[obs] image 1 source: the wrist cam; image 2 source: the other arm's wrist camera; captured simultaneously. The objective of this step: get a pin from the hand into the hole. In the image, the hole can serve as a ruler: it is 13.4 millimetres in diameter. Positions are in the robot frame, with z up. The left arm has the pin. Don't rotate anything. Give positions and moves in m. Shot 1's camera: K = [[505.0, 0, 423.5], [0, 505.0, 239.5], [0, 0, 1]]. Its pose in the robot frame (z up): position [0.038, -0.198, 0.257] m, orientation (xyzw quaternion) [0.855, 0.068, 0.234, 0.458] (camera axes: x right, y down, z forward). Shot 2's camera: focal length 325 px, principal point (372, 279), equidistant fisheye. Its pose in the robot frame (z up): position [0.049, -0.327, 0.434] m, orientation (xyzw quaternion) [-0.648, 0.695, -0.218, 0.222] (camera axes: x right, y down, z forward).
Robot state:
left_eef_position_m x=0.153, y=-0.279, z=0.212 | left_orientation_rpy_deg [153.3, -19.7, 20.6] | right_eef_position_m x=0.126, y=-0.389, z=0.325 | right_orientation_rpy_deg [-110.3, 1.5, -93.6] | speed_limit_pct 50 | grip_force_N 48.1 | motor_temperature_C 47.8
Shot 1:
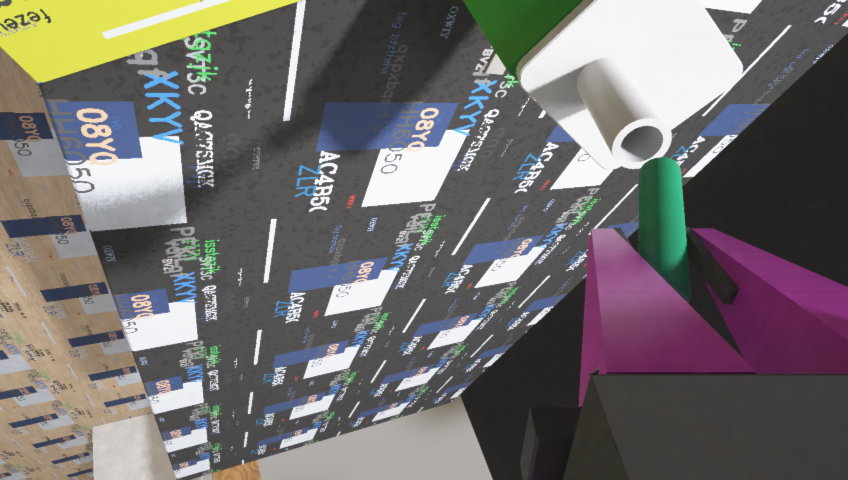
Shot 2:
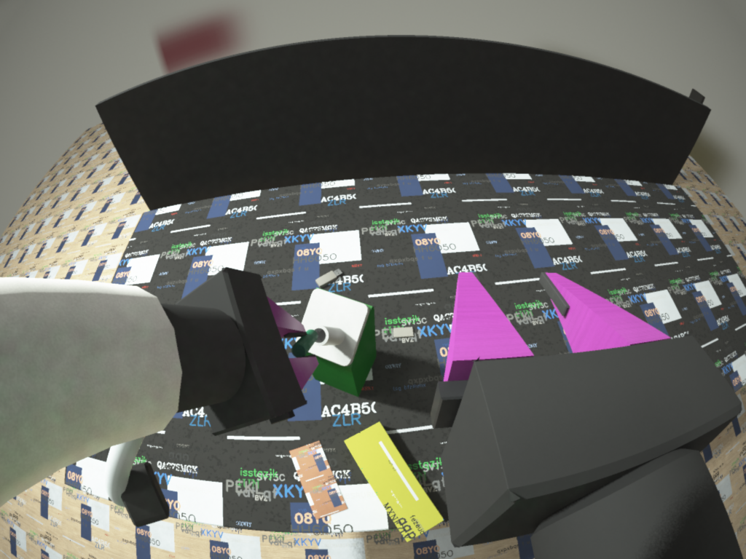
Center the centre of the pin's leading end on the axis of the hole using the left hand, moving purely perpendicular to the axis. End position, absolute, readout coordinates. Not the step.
x=0.153, y=-0.279, z=0.212
